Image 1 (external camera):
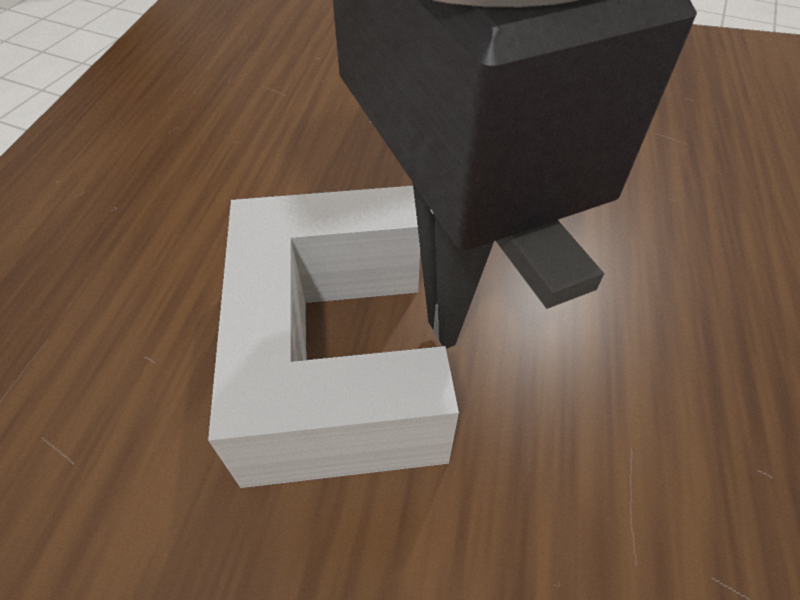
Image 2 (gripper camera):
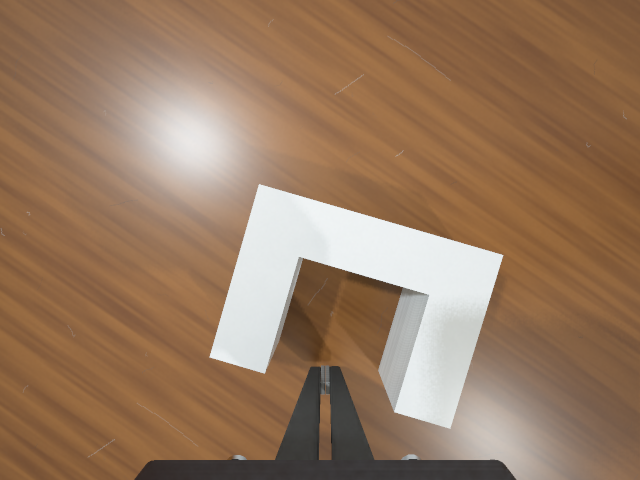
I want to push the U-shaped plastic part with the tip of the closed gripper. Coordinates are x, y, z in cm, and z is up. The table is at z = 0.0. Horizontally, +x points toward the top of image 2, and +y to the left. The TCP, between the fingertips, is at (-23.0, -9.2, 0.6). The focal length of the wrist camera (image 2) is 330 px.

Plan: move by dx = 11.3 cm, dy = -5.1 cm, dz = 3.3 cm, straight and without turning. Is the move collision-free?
No.
